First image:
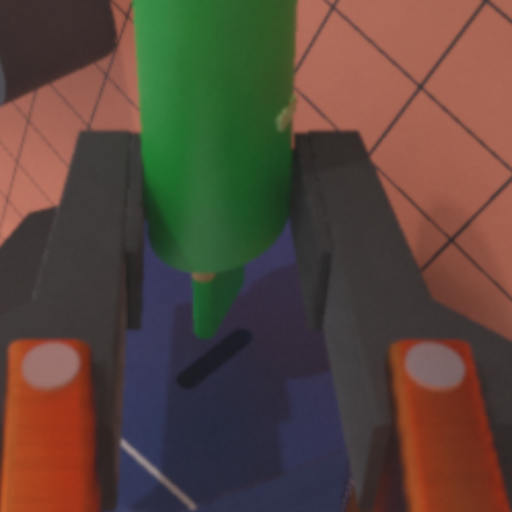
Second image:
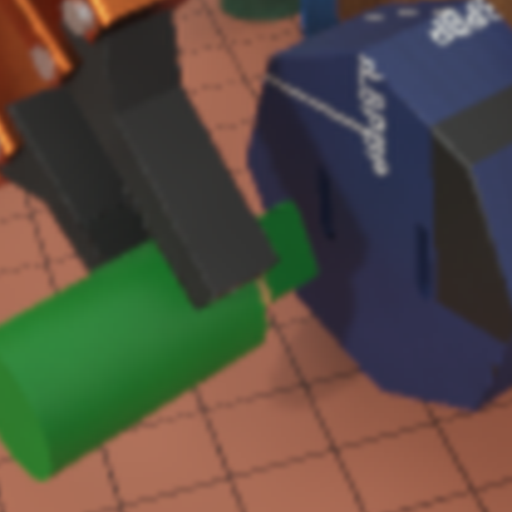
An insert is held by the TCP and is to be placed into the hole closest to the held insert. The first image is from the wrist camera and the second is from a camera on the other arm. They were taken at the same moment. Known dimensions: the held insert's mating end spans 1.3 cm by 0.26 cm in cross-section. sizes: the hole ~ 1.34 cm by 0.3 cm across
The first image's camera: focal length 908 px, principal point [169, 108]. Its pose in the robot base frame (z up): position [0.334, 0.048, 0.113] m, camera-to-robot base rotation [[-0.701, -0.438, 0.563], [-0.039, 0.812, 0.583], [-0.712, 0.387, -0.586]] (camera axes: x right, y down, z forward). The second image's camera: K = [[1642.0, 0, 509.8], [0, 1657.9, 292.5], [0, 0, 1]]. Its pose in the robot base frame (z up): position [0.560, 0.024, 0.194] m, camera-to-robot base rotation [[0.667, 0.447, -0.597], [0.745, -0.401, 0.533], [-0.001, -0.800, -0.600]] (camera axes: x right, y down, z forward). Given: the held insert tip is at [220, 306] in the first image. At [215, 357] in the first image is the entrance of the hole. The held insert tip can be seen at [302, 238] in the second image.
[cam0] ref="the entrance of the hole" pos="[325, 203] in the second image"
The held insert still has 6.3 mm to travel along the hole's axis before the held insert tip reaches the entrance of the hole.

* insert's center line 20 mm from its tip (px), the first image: [219, 181]
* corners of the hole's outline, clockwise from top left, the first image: [172, 379], [240, 325], [256, 336], [188, 392]
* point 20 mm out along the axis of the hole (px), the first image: [219, 242]
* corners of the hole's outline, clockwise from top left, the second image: [316, 163], [328, 171], [334, 242], [322, 234]
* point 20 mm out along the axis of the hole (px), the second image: [222, 257]
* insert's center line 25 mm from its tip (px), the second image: [174, 313]
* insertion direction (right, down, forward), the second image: [0.70, -0.43, 0.57]
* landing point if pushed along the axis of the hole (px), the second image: [333, 221]
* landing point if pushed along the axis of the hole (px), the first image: [219, 340]
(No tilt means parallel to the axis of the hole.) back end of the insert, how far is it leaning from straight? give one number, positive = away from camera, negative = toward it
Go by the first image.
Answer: +2°
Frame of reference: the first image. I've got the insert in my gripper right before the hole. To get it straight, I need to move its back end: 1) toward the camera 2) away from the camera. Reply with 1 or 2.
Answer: 1
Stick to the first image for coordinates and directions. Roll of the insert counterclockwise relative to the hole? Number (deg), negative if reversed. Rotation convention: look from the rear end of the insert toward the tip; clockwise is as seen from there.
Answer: 20
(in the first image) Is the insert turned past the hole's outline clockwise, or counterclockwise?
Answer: counterclockwise
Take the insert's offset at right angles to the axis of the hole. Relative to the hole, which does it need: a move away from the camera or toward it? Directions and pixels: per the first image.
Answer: toward
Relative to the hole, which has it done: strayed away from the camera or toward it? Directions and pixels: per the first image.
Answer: away
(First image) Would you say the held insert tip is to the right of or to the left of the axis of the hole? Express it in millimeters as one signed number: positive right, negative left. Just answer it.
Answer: 0
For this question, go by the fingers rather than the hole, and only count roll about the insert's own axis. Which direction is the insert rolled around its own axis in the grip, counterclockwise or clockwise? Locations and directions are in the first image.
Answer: clockwise
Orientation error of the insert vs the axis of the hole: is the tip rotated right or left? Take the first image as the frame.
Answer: right
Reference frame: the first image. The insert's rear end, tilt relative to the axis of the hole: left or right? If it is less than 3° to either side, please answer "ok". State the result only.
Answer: ok
